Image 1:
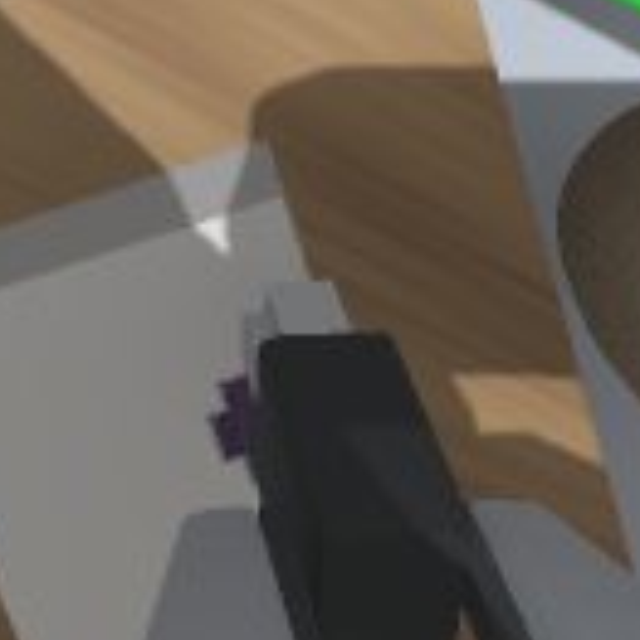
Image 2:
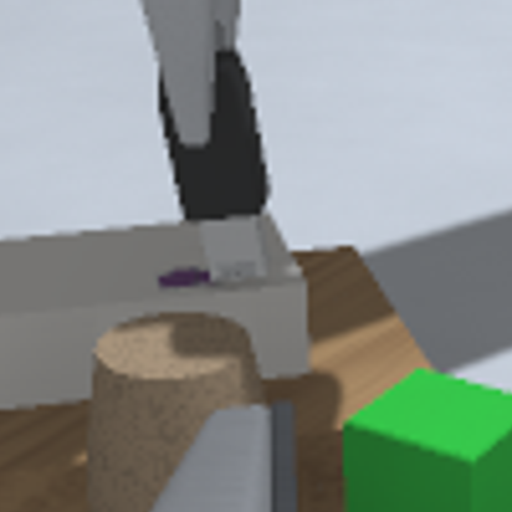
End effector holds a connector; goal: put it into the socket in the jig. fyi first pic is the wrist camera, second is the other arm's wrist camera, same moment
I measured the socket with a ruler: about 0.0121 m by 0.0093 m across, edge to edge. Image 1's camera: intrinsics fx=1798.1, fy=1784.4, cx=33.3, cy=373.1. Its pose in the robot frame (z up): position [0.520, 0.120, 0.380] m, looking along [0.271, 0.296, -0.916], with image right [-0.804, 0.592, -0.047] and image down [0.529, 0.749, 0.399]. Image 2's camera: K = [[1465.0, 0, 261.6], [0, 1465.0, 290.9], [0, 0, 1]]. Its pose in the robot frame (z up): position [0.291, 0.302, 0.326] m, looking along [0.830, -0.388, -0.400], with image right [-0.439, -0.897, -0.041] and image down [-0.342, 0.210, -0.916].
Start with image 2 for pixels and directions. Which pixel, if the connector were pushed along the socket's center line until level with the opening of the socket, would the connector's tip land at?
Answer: [241, 284]
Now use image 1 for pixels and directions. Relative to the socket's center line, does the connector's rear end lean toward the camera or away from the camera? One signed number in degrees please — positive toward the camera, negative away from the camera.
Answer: -8
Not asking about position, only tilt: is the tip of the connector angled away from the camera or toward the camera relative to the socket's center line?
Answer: toward
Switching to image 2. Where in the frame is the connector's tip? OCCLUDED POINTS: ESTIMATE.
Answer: [241, 271]
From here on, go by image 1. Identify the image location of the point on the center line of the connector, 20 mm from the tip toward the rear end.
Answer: [331, 434]
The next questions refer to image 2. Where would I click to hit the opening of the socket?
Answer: [188, 279]
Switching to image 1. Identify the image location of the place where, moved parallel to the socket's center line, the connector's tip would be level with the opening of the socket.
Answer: [293, 319]
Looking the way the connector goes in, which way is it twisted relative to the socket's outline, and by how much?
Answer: Clockwise, 18°
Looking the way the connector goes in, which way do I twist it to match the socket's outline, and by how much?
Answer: Counterclockwise, 18°
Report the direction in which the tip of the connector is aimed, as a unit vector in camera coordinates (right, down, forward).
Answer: [-0.04, -0.51, 0.86]
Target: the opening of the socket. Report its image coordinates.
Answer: [269, 422]
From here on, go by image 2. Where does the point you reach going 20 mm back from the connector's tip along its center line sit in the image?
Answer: [223, 184]
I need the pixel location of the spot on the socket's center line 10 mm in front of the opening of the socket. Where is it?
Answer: [185, 235]
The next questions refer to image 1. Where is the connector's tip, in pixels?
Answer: [295, 330]
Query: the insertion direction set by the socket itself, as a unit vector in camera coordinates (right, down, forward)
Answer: [0.05, -0.40, 0.92]
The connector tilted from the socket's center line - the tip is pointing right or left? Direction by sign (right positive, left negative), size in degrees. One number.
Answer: -3
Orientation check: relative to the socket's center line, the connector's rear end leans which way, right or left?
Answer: right
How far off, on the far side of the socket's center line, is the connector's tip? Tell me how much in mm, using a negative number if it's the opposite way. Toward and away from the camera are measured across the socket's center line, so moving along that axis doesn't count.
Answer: -11
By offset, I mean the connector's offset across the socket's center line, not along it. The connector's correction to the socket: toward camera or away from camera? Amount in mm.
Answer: Away from camera, 11 mm.
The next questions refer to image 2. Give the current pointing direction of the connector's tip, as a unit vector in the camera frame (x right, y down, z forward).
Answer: [0.18, 0.88, 0.45]
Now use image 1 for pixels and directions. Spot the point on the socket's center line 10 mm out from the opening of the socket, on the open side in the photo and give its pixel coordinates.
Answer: [276, 464]
